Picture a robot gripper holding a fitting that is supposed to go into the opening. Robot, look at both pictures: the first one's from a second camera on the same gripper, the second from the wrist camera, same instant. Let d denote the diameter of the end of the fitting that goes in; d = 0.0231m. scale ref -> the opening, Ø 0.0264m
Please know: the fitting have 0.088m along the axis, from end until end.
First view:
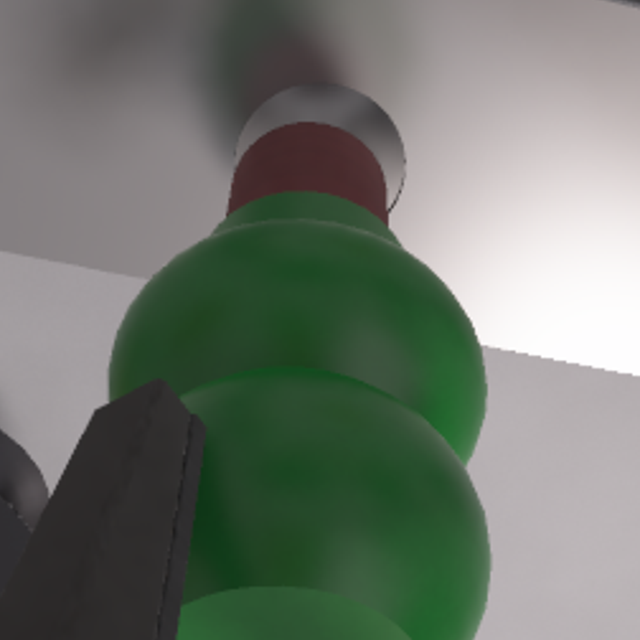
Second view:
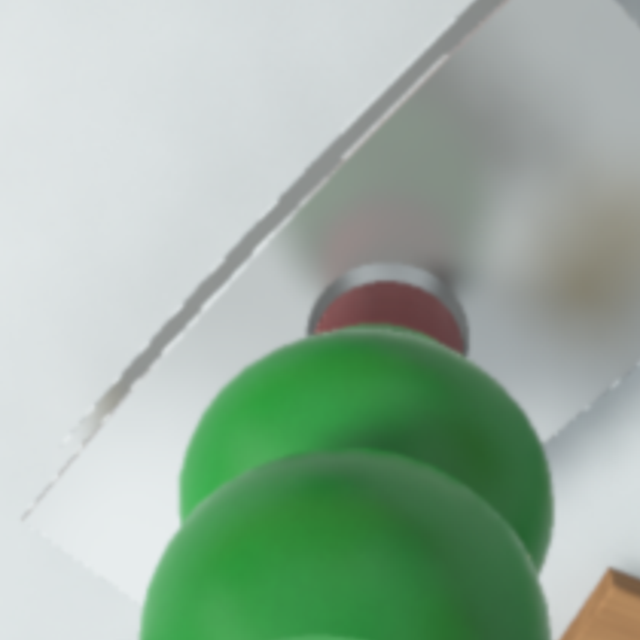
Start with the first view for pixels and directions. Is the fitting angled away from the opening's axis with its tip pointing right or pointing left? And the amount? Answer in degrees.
right, 1 deg

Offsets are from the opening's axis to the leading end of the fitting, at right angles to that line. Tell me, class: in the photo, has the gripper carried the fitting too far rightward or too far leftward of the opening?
It has carried it too far leftward.

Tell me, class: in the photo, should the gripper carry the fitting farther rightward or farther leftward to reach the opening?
It should carry it farther rightward.

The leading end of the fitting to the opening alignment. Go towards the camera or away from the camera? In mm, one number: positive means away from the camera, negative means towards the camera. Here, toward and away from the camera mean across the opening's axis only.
-0.6

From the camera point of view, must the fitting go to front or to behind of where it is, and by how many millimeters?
To front, 0.6 mm

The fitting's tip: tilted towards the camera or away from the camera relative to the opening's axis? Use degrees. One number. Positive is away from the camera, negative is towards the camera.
-3

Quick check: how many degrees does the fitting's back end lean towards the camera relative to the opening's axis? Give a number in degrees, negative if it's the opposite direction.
-3
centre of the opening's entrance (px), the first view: (320, 169)
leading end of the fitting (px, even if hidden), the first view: (309, 193)
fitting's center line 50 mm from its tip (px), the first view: (296, 406)
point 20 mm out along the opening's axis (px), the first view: (318, 230)
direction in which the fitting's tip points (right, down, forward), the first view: [0.03, -0.69, 0.72]
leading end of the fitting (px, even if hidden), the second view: (388, 348)
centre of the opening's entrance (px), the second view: (387, 339)
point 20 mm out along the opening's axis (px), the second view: (384, 395)
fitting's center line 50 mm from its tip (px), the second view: (364, 517)
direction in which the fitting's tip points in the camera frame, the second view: [0.07, -0.57, 0.82]
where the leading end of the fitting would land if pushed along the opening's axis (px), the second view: (389, 329)
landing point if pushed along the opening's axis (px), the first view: (309, 173)
